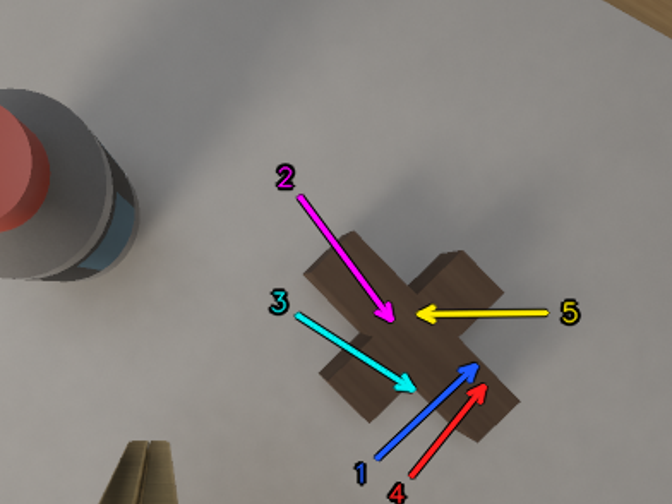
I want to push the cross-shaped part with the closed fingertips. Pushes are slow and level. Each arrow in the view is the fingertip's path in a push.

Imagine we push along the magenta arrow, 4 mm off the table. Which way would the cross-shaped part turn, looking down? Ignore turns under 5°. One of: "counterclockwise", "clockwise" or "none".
none
